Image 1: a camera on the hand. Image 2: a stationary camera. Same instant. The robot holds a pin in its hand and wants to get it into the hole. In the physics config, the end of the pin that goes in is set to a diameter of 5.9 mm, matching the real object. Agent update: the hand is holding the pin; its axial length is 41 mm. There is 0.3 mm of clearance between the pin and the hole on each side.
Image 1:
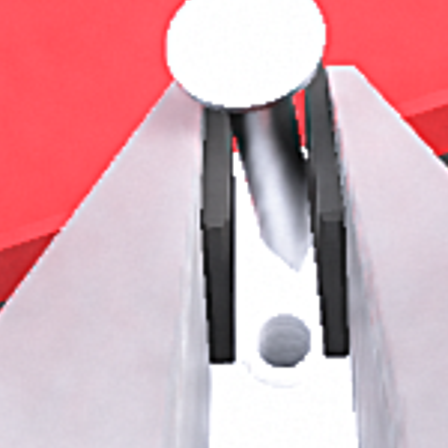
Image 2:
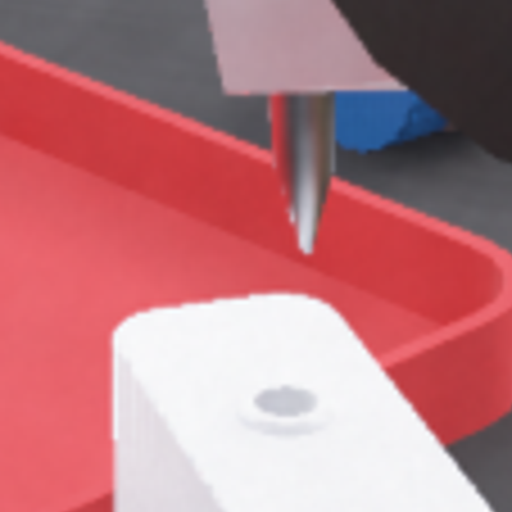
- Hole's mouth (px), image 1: (283, 340)
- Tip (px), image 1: (297, 270)
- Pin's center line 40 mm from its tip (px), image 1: (246, 43)
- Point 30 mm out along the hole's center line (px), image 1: (266, 205)
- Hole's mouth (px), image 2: (286, 401)
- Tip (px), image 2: (307, 250)
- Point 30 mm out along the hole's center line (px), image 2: (292, 109)
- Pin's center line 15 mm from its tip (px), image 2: (302, 103)
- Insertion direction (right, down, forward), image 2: [0.03, 0.85, 0.52]
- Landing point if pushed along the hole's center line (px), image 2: (303, 393)
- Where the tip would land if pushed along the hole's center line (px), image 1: (304, 333)
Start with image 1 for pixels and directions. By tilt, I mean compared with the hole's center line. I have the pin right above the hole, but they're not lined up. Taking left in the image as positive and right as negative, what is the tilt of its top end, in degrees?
3°
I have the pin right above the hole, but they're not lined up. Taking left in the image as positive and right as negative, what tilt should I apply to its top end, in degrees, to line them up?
-3°
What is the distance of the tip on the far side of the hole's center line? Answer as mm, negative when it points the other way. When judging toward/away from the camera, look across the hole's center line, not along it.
0.6
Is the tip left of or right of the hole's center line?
Right
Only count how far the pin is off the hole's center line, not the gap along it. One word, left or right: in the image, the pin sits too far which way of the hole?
right
